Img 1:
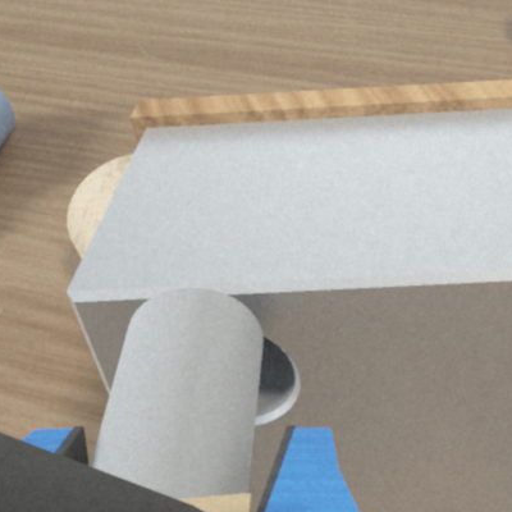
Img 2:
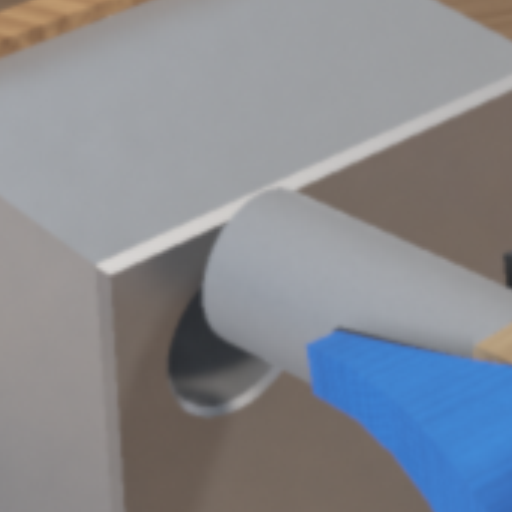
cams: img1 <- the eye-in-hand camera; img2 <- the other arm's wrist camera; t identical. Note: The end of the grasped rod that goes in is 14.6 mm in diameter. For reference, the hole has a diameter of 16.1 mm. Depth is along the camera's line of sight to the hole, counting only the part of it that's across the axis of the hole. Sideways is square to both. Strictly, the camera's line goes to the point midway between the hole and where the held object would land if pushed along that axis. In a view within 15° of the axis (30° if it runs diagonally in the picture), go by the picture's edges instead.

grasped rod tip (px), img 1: (196, 339)
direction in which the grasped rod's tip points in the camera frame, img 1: [-0.12, -0.55, 0.83]
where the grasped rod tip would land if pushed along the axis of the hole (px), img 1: (203, 317)
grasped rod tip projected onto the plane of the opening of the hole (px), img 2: (234, 248)
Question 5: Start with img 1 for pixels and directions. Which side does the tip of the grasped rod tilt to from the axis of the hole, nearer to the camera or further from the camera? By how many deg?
further, 5 degrees
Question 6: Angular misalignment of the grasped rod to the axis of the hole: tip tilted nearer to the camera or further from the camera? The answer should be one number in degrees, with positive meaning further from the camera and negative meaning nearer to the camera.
5
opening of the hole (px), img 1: (226, 378)
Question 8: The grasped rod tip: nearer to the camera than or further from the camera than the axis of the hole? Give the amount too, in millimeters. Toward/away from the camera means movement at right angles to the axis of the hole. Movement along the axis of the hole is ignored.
nearer, 8.8 mm
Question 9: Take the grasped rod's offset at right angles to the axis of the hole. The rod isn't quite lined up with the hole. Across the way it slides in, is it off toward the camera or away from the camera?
toward
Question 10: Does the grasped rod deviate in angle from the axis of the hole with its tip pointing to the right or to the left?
left
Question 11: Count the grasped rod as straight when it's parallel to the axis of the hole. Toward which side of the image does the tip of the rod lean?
Left
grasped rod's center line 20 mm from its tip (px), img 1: (170, 477)
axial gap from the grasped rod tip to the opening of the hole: 3.6 mm
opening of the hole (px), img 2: (239, 334)
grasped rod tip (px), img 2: (259, 265)
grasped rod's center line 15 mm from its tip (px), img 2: (386, 327)
